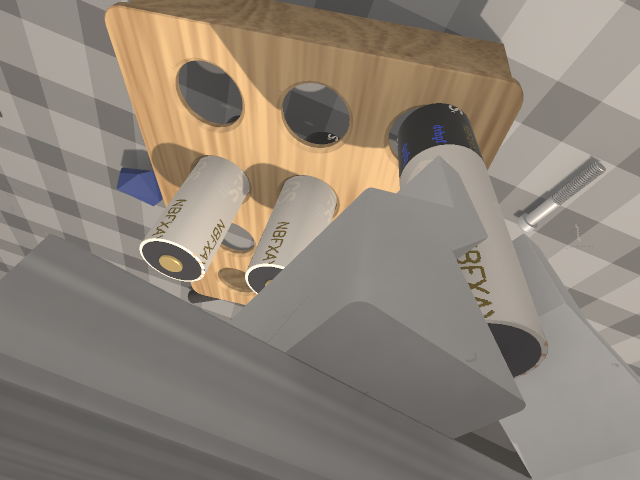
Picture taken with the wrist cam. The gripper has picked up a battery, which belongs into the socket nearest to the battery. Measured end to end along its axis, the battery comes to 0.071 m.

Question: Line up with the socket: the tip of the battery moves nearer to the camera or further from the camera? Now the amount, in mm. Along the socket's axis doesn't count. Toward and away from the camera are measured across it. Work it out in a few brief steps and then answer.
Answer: Leading end at (433,137), socket at (424,142)
Gap along the axis ≈ 1.3 mm
Pushed straight in, it lands at (433,135)
Its miss has a component of 7.4 px nearer to the camera
Scale that way ≈ 2.96 px/mm
Offset = 7.4 / 2.96 = 2.5 mm
So: Further, 2.5 mm

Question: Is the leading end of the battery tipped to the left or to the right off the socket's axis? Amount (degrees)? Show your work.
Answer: Leading end at (433,137)
10 mm back along its center line: (437,156)
If it were straight, that would be at (432,157)
The difference has a component of 4.3 px to the right
At about 3.79 px/mm, that's 4.3 / 3.79 = 1.1 mm
Its back end leans asin(1.1 / 10) = 6° that way, so its leading end points to the left
So: Left, 6 degrees

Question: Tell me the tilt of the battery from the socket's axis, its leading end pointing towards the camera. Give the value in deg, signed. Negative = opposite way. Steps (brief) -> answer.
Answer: If it were straight, the battery would be seen about 32° from end-on
It's seen about 30° from end-on
Its back end leans 32 - 30 = 2° nearer to the camera, so its leading end points further from the camera
So: -2

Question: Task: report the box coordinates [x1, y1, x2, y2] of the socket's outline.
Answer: [388, 109, 462, 171]

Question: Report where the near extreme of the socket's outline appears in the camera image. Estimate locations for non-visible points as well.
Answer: (425,108)

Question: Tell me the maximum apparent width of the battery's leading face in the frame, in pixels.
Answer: 76 px

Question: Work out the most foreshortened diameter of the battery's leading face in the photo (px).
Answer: 63 px

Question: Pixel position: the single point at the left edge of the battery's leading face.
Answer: (397,140)

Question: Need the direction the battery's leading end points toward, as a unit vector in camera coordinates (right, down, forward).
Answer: [0.09, -0.70, 0.70]

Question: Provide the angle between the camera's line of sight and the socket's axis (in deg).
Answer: 33 degrees

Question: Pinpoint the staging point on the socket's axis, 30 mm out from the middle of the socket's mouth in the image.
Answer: (419,210)
